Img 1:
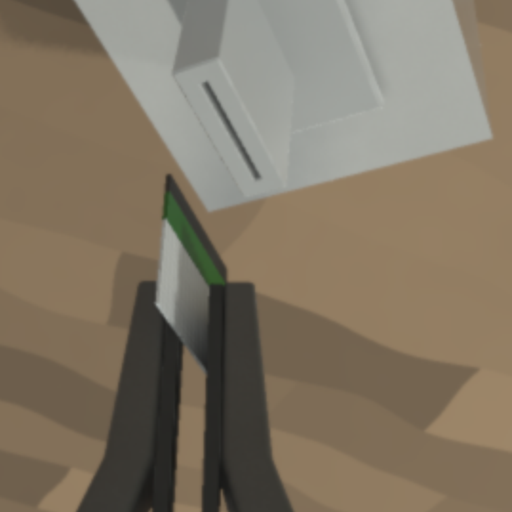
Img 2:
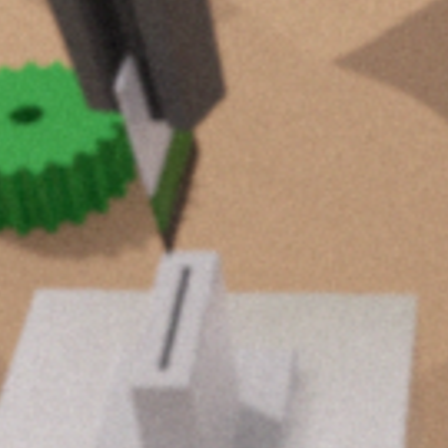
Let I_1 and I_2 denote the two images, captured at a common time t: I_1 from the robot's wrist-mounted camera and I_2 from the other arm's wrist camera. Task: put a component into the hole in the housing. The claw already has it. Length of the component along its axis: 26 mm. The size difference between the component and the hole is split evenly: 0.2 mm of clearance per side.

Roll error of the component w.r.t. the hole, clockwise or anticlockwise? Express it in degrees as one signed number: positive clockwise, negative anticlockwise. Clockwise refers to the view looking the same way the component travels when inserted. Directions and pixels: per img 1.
2
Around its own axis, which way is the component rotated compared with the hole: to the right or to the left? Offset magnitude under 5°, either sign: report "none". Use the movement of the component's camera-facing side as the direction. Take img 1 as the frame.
none
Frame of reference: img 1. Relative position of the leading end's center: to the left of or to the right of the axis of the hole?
left
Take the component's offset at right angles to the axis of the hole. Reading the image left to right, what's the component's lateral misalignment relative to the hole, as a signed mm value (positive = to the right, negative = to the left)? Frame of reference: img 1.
-3 mm
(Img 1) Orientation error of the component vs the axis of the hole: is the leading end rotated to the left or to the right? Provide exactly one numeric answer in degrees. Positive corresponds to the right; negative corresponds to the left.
-4
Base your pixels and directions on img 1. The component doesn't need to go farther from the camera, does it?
No, it doesn't.
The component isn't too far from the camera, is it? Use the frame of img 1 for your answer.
Yes, it is.
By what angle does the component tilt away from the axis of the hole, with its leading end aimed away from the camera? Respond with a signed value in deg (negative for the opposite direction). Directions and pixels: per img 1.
4
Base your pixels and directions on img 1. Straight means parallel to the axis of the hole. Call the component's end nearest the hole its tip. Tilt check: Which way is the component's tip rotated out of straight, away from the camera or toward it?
The tip is rotated 4° away from the camera.
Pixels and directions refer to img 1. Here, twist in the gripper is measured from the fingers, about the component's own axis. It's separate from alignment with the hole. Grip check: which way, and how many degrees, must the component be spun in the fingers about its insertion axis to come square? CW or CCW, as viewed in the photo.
CW 23°
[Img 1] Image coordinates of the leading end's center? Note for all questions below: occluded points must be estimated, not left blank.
(198, 224)
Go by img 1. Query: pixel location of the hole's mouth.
(231, 133)
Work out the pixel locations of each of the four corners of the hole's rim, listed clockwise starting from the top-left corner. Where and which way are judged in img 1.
(200, 84), (207, 82), (260, 178), (254, 180)
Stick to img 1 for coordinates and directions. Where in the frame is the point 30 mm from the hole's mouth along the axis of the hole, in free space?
(213, 265)
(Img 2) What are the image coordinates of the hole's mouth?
(175, 315)
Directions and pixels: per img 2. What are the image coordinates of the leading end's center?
(184, 203)
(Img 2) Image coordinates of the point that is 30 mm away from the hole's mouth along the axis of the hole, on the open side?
(145, 142)
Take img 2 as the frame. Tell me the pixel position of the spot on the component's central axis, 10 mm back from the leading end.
(166, 142)
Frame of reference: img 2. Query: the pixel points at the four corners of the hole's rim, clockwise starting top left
(183, 265), (192, 265), (167, 368), (158, 368)
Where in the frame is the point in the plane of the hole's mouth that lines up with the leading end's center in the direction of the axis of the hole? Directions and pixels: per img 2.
(202, 316)
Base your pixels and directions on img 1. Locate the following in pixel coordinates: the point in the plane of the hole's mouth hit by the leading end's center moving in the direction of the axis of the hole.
(211, 139)
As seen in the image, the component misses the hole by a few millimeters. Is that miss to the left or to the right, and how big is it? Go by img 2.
To the right, 4 mm
